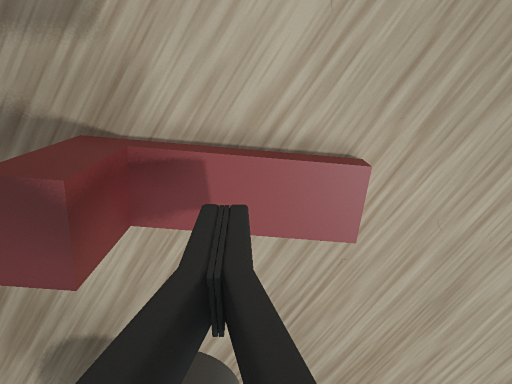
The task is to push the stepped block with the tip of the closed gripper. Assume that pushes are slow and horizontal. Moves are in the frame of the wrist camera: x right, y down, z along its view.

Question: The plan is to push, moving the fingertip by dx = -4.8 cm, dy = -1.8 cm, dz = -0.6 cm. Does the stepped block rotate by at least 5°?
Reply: No

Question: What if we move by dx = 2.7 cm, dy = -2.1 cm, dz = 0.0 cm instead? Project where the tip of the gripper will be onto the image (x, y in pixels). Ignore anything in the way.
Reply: [304, 170]

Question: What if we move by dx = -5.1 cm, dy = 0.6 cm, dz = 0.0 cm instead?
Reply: [73, 249]

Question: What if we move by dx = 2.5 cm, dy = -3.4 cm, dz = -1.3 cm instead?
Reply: [306, 124]

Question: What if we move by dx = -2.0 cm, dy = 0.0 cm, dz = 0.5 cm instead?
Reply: [171, 230]

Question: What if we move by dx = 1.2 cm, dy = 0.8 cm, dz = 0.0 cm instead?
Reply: [261, 254]

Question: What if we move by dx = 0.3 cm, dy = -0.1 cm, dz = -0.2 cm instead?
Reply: [235, 229]

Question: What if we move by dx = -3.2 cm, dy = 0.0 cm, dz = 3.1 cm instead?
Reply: [158, 223]
